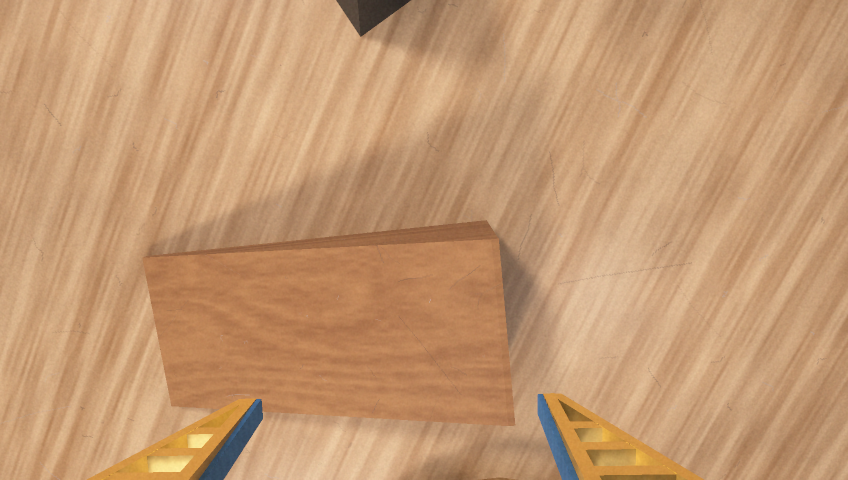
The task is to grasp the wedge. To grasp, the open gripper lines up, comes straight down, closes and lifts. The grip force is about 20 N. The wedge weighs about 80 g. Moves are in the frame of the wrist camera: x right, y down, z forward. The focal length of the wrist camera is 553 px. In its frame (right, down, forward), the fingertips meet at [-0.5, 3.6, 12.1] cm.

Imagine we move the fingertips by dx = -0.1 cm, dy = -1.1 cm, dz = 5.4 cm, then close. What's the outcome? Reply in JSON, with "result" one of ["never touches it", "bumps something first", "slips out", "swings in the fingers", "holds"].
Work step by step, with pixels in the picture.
Open fingertips: [310, 322] and [500, 318]
Their height above the table: 1.8 cm
Way in: a finger hits the wedge at [307, 318].
Answer: {"result": "bumps something first"}

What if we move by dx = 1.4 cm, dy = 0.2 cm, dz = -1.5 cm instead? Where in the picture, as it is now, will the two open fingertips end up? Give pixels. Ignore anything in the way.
[314, 443] and [630, 438]
